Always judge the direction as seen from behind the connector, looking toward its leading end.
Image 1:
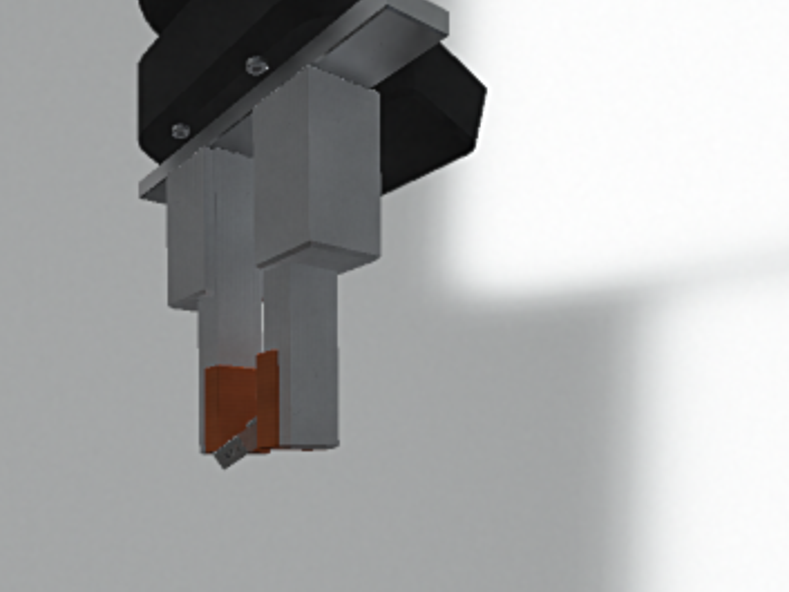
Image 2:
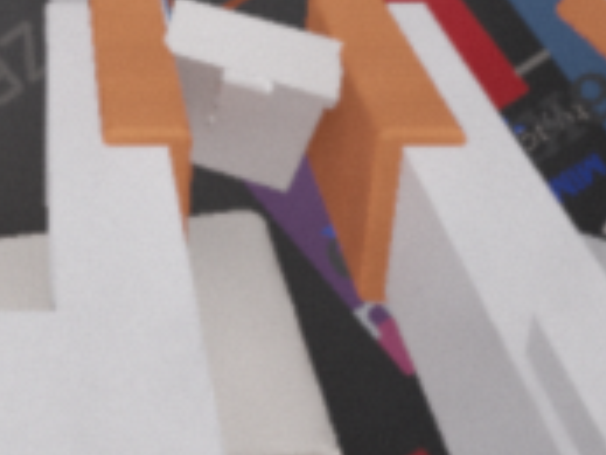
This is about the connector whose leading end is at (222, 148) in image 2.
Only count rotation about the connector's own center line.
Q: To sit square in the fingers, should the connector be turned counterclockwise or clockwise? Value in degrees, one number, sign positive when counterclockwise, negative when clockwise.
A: 18
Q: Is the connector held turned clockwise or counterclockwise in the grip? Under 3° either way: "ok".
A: Clockwise
